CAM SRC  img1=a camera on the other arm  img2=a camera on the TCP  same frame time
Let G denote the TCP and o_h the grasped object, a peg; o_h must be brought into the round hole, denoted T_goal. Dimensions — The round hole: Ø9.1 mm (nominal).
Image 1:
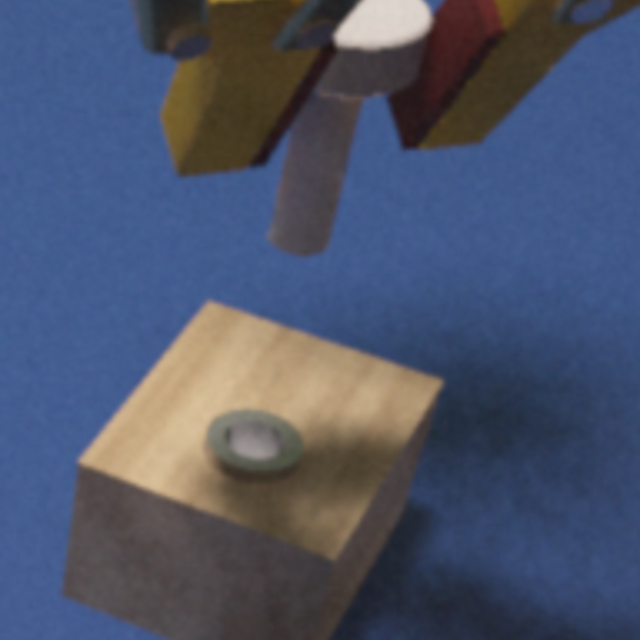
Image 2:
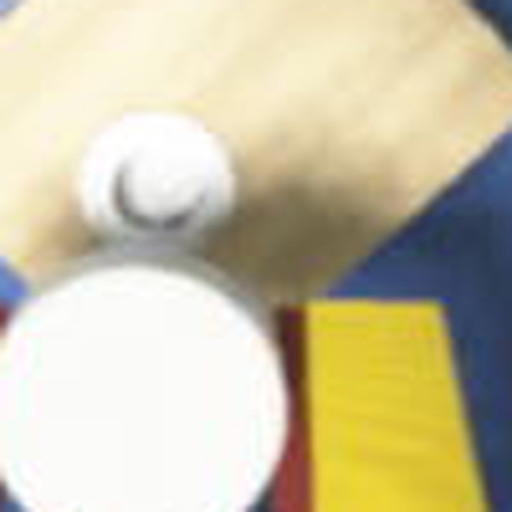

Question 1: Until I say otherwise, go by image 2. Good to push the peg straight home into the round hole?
Yes. It's lined up and straight, so guide it straight in.
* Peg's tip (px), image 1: (298, 239)
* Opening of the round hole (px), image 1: (254, 439)
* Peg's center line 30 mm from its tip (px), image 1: (344, 33)
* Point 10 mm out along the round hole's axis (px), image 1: (266, 386)
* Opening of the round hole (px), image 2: (156, 189)
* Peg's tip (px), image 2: (146, 284)
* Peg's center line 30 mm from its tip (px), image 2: (136, 399)
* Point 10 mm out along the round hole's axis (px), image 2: (154, 212)
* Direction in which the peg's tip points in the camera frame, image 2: [0.00, -0.25, 0.97]
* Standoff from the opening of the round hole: 35.3 mm
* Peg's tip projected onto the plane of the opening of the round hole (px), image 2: (156, 189)
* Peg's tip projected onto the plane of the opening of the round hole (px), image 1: (255, 439)
